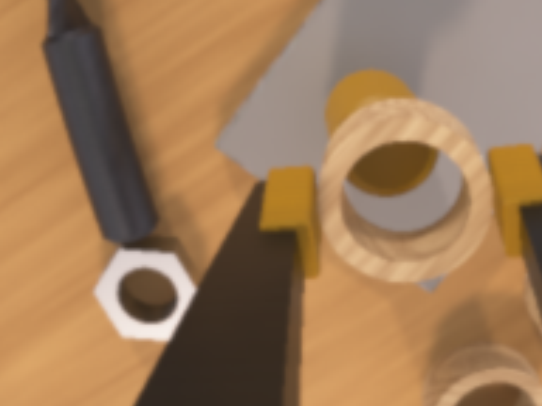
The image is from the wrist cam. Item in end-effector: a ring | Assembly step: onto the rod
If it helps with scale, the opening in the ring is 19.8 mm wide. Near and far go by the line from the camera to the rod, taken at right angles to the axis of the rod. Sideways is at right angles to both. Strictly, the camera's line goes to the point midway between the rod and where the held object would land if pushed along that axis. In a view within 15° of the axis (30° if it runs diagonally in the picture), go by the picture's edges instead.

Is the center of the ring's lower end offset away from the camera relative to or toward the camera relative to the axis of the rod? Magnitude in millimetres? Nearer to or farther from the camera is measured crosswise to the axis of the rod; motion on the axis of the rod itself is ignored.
4 mm away

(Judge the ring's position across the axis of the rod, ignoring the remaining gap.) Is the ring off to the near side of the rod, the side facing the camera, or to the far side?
far

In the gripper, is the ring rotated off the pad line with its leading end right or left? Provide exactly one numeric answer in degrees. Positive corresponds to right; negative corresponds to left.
0

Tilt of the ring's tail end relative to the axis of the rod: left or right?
Left

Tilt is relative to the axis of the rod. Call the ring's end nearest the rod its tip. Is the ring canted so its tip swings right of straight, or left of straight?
Right
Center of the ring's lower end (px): (402, 175)
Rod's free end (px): (388, 149)
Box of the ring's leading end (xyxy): [322, 98, 482, 249]
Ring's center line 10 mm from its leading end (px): (404, 194)
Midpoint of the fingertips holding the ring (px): (403, 184)
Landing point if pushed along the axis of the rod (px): (400, 171)
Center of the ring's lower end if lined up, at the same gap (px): (390, 152)
